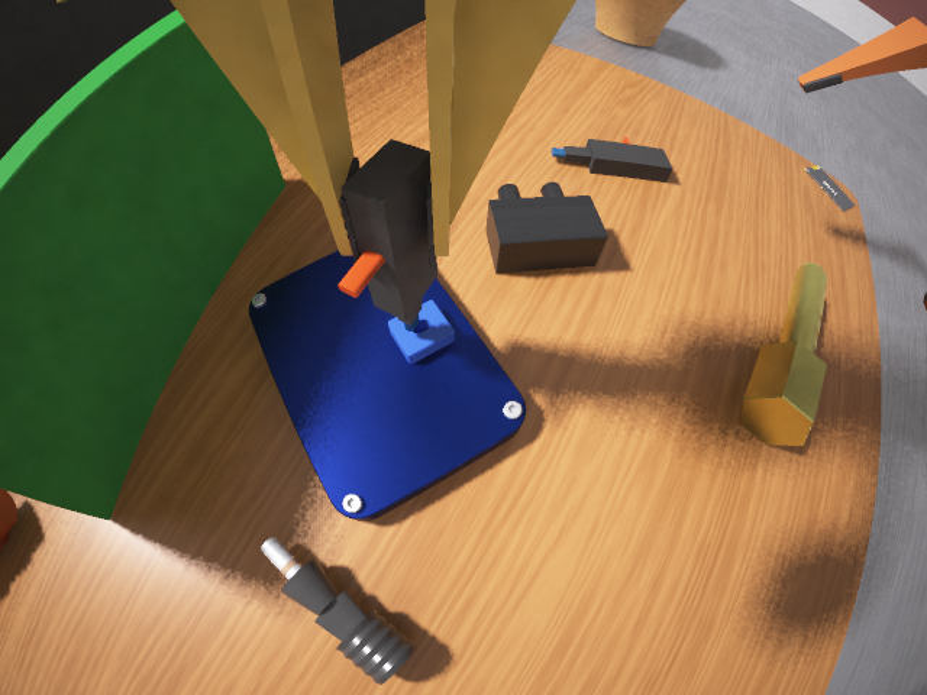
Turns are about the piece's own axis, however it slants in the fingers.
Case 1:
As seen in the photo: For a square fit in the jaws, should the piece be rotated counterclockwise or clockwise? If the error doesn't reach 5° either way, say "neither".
Counterclockwise
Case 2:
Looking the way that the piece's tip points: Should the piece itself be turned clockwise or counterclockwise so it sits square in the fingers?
Counterclockwise
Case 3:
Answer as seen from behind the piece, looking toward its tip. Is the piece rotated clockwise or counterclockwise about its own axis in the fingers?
Clockwise
